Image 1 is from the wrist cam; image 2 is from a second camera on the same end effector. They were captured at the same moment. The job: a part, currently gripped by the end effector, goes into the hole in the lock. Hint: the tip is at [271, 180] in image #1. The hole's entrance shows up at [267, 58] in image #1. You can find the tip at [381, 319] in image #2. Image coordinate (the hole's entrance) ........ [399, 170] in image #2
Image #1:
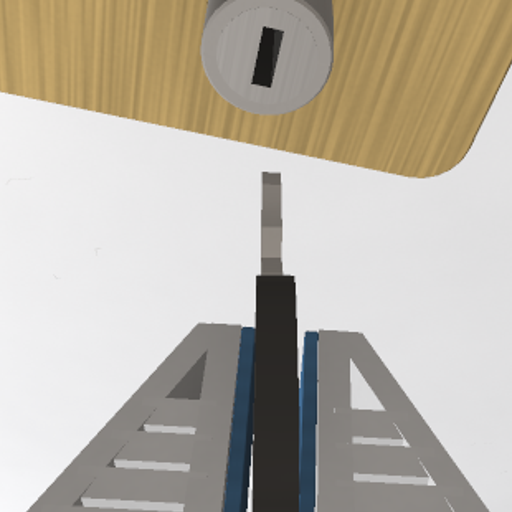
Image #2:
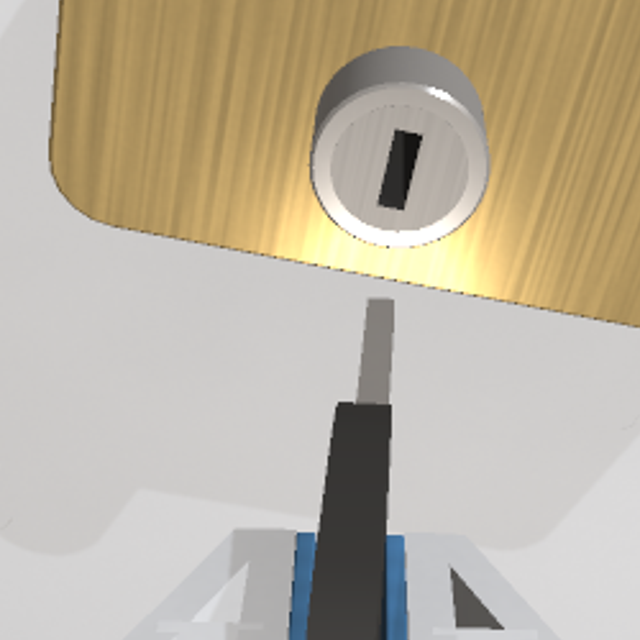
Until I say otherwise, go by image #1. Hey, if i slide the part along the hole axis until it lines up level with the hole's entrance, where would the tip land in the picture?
[278, 53]
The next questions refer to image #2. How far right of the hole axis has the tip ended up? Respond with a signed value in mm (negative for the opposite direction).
-1.5
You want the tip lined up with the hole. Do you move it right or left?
Right
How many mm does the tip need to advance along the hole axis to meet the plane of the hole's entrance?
26.6 mm
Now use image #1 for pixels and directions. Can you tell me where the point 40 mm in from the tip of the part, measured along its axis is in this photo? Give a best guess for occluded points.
[271, 488]
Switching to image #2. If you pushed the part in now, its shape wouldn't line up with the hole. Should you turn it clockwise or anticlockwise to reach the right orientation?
Turn it clockwise.
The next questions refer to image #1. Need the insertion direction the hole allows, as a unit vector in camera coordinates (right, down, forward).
[0.02, -0.80, 0.60]
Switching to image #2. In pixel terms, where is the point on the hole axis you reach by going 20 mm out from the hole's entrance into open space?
[400, 270]
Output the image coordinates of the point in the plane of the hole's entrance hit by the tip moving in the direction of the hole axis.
[384, 177]
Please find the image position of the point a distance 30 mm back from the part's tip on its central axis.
[356, 589]
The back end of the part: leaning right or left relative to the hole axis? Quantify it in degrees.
Left, 2°
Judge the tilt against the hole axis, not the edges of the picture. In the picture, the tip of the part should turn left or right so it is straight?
left
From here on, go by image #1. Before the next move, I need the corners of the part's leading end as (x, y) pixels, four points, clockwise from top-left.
[262, 171], [280, 172], [279, 189], [261, 188]
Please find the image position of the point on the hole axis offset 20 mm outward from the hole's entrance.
[260, 149]
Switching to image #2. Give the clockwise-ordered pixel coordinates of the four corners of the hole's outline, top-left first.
[395, 128], [423, 134], [404, 210], [376, 205]
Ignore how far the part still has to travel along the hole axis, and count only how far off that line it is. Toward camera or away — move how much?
0.7 mm toward the camera.
